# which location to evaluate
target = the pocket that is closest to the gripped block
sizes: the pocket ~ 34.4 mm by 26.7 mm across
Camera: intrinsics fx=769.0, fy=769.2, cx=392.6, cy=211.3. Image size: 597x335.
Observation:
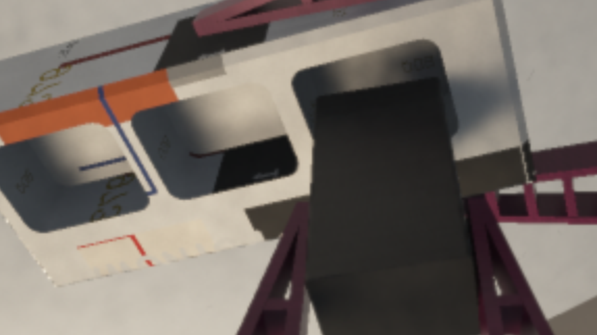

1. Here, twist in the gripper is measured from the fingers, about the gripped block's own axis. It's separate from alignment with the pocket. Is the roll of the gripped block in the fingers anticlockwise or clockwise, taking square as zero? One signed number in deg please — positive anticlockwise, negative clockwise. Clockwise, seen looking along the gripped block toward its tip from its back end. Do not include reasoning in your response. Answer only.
+9

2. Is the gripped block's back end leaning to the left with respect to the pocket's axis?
no

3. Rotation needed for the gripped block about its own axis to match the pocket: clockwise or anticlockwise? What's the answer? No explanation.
anticlockwise

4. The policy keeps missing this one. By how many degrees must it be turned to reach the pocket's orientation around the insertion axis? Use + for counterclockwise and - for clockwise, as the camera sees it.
6°

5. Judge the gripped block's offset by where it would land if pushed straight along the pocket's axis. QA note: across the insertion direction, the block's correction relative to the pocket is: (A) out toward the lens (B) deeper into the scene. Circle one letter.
A

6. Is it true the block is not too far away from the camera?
No

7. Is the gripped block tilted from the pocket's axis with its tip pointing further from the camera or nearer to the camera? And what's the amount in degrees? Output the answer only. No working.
2 degrees nearer

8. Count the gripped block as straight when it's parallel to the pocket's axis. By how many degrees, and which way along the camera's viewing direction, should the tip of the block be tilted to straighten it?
2° away from the camera

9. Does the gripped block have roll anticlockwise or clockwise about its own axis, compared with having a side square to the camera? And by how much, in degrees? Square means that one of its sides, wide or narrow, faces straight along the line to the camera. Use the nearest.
6 degrees anticlockwise

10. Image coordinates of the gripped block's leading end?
x=384, y=124

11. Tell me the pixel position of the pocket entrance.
x=376, y=105

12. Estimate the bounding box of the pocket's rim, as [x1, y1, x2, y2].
[286, 34, 462, 168]

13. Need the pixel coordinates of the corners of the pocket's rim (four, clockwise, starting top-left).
x=286, y=73, x=436, y=34, x=462, y=136, x=323, y=168

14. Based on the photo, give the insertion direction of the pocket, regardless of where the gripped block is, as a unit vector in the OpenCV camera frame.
[-0.01, -0.62, 0.79]

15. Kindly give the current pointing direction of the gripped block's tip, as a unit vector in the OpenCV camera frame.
[-0.05, -0.64, 0.77]

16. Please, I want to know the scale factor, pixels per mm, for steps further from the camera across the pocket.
3.8

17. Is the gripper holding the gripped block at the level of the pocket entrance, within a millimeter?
yes

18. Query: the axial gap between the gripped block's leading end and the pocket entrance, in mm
1

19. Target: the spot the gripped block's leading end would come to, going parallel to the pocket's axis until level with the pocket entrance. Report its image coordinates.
x=384, y=122

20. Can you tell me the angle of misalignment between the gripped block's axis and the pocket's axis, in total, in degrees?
3
